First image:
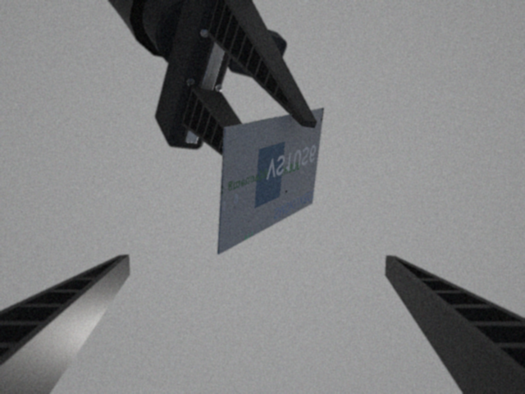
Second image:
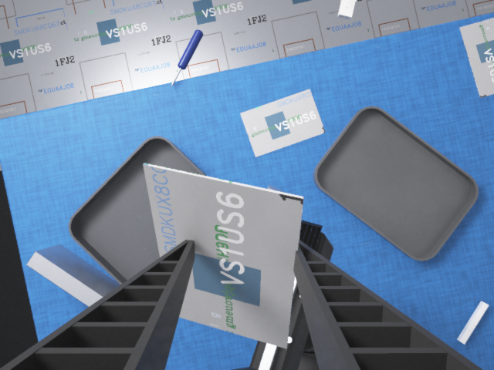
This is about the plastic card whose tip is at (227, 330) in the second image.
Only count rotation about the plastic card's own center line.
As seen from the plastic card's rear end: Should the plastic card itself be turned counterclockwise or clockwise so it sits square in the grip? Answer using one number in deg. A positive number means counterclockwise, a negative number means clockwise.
+18
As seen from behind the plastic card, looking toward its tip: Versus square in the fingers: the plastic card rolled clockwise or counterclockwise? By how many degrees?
clockwise, 18 degrees
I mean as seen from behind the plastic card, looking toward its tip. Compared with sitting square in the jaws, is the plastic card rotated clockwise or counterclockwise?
clockwise
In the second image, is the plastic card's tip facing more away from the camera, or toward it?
away
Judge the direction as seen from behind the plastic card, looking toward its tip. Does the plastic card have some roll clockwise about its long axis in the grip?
yes
